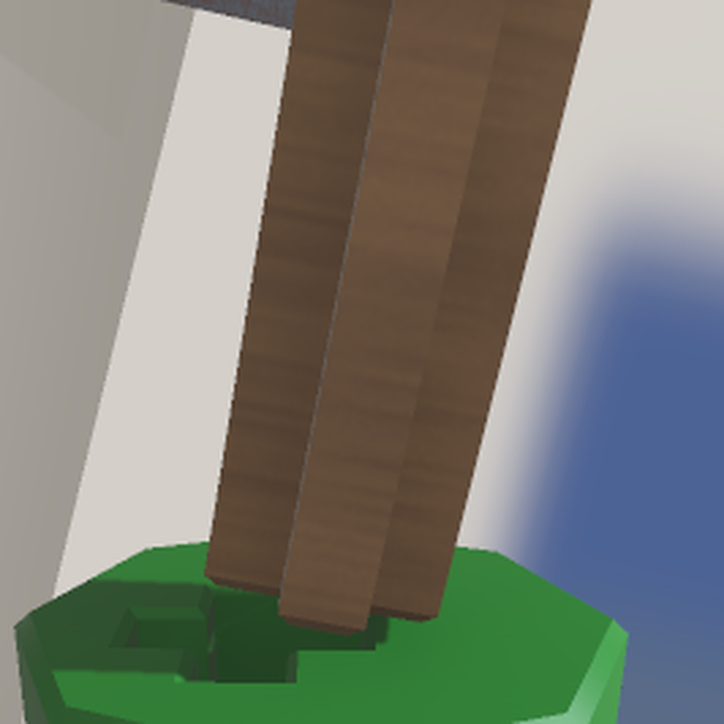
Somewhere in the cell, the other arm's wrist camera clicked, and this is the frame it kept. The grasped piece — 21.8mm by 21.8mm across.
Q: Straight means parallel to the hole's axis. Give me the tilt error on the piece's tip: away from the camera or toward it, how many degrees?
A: Toward the camera, 2°
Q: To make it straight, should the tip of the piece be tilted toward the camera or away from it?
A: The tip should be tilted 2° away from the camera.
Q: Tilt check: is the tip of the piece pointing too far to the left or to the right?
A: left
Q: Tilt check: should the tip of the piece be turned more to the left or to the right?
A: right
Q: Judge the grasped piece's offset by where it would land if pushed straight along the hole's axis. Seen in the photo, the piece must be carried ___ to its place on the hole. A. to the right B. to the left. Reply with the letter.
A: B
